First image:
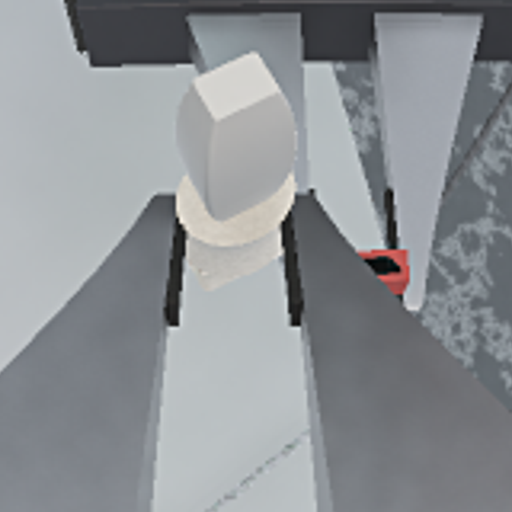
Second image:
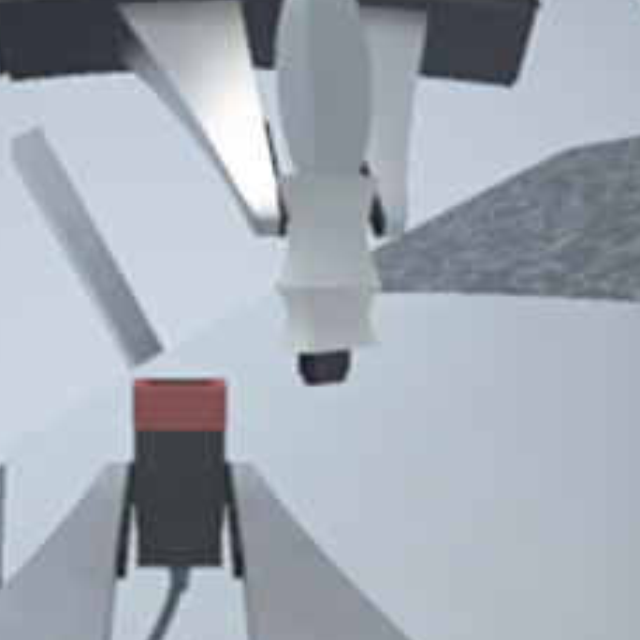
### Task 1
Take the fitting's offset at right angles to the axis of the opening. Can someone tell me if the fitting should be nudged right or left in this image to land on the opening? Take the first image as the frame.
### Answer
It should be nudged right.
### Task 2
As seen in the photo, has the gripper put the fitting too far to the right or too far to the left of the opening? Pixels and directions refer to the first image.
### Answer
It has put it too far to the left.
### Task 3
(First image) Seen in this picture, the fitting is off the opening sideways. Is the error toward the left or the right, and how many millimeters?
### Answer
Toward the left, 24.4 mm
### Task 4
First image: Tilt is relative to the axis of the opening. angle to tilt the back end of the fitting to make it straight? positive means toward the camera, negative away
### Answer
-5°
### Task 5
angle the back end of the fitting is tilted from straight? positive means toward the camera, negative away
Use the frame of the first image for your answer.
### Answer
+5°
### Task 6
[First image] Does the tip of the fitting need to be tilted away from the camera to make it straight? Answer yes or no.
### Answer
no
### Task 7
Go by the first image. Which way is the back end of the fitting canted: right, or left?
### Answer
It's canted right.
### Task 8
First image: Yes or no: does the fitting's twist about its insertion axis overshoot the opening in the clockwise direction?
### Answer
No
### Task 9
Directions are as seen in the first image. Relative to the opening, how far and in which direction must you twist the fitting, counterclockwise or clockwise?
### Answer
Twist it 28° clockwise.
